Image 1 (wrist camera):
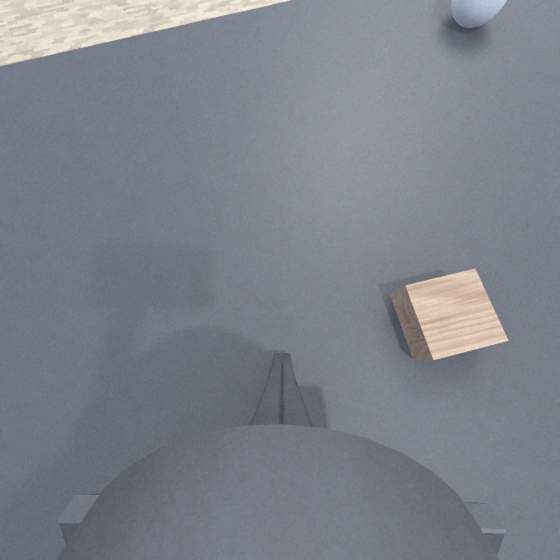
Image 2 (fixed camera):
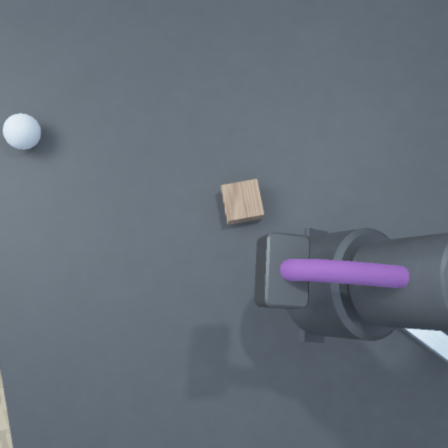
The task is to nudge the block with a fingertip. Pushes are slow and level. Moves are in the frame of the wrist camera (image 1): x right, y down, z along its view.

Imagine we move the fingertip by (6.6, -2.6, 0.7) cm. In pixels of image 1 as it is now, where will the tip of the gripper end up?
(405, 303)

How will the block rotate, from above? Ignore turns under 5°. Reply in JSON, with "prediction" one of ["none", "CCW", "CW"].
{"prediction": "CW"}
